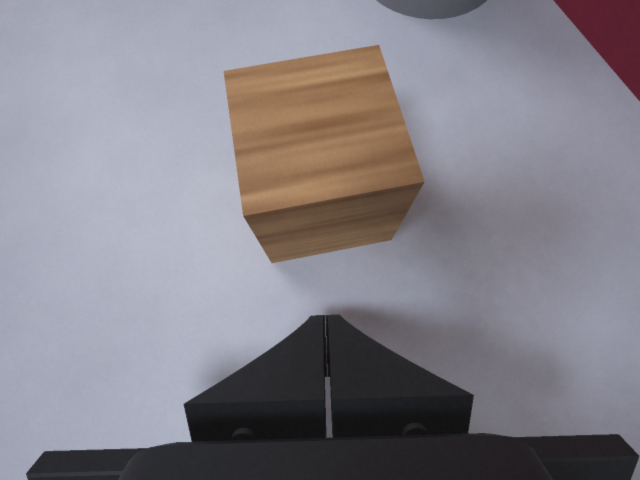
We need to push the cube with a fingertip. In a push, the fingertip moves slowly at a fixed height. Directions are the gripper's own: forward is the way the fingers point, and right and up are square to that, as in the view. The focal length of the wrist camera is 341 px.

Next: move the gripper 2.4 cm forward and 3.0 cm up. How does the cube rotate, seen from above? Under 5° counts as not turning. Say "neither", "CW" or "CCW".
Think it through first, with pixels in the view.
The push goes from (325, 326) to (321, 229).
In the view, it goes mostly up.
The center of mass is at (319, 167). Projected to the push's height, it's at (319, 188).
The push's line passes through the center of mass.
Pushing up, through the center of mass, slides it with almost no turn.
Answer: neither

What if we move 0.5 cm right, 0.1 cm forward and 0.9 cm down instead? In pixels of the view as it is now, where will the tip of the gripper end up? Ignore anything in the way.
(340, 343)

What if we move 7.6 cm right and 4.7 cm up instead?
(556, 194)
